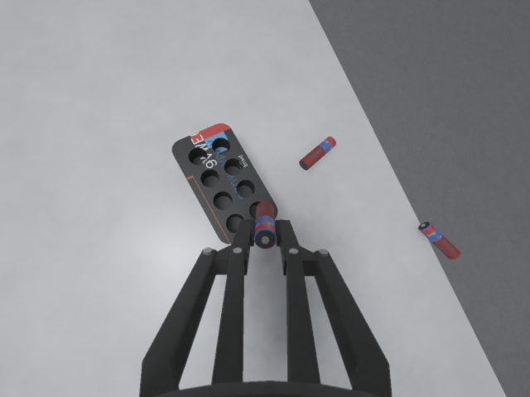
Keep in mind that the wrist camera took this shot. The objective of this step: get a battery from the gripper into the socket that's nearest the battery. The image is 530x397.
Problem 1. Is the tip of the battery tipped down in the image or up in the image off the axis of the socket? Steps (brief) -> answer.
Tip at (265, 208)
50 mm back along its center line: (265, 239)
If it were straight, that would be at (278, 196)
The difference has a component of 41.8 px down in the image
At about 1.62 px/mm, that's 41.8 / 1.62 = 25.8 mm
Its top leans asin(25.8 / 50) = 31° that way, so its tip points up in the image
So: up

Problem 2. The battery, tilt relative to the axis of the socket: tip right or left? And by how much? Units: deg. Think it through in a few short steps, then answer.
Tip at (265, 208)
50 mm back along its center line: (265, 239)
If it were straight, that would be at (278, 196)
The difference has a component of 11.2 px left
At about 1.59 px/mm, that's 11.2 / 1.59 = 7.0 mm
Its top leans asin(7.0 / 50) = 8° that way, so its tip points right
So: right, 8°

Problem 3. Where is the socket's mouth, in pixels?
(258, 210)

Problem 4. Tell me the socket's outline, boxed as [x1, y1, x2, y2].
[249, 201, 267, 219]

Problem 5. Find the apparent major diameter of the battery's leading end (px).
17 px

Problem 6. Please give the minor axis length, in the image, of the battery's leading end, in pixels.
16 px

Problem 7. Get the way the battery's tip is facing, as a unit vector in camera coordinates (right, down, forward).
[0.00, -0.33, 0.94]

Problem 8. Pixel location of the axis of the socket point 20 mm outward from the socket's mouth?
(261, 207)

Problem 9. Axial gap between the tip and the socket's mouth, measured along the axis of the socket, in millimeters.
Unclear from nearly end-on: about 0 to 16 mm. A side view would settle it.

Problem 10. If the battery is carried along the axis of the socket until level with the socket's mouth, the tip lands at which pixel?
(263, 210)

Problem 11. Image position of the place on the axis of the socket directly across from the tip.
(260, 208)
